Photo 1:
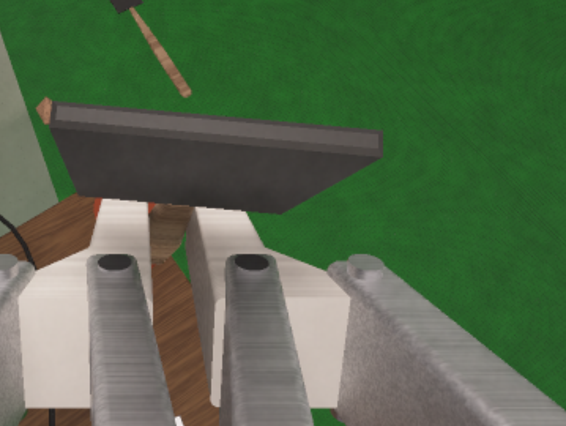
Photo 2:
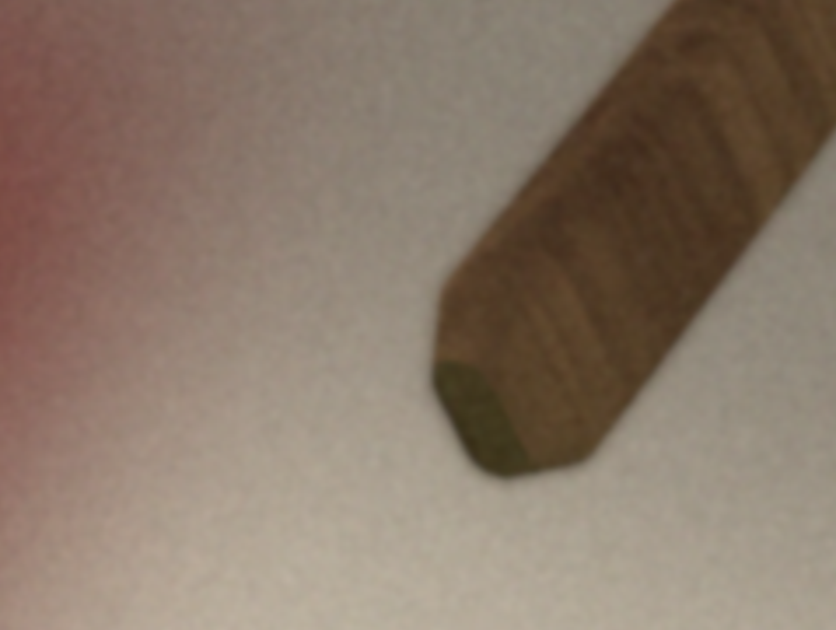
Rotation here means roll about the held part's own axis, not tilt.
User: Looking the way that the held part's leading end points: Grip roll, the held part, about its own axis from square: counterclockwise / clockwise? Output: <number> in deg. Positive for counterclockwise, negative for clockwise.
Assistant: -5
